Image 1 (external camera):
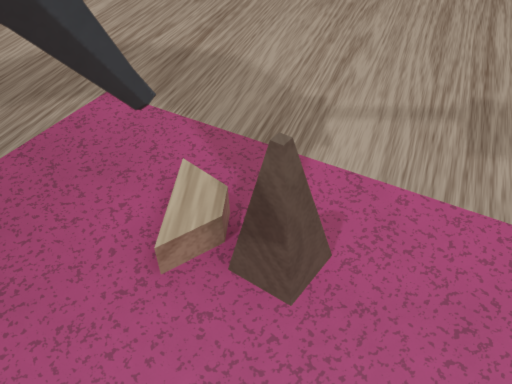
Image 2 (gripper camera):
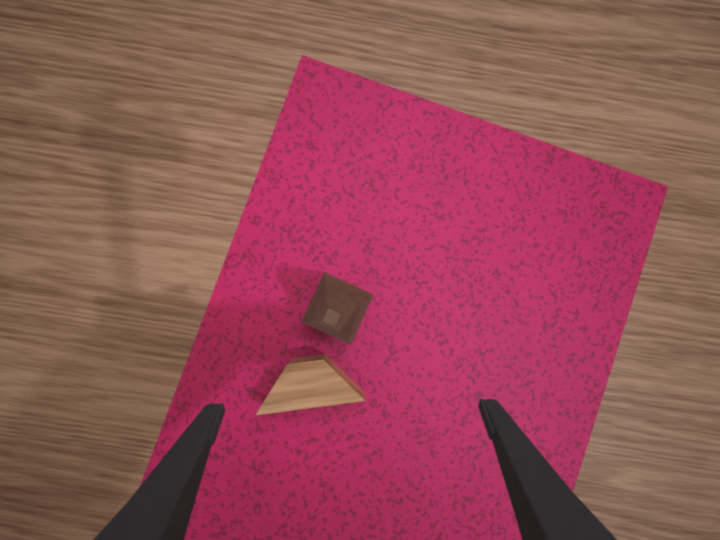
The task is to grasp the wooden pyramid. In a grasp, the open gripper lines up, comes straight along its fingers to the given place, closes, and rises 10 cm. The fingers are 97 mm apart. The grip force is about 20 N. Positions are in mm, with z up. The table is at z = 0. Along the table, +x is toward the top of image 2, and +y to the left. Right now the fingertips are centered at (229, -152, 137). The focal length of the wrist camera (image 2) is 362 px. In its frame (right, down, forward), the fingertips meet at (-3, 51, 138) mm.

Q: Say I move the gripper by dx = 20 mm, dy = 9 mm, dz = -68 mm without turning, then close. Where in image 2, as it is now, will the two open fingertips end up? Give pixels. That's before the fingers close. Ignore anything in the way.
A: (251, 331) and (421, 329)

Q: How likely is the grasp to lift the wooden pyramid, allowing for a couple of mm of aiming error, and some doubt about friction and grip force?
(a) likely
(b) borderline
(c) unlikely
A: c

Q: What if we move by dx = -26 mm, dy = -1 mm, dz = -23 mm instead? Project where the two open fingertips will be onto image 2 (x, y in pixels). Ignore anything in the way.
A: (243, 448) and (462, 444)

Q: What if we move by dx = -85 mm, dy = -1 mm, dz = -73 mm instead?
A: (269, 515) and (438, 511)

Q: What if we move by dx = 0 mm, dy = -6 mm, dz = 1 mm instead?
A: (240, 407) and (496, 403)

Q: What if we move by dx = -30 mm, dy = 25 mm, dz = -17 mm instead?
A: (178, 465) and (408, 460)

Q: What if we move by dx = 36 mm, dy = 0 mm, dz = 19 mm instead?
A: (206, 314) and (496, 311)

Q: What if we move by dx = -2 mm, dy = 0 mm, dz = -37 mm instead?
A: (251, 386) and (452, 383)

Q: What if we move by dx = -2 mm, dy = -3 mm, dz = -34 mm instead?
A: (255, 386) and (458, 383)

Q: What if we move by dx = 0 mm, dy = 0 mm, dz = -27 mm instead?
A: (245, 387) and (458, 383)
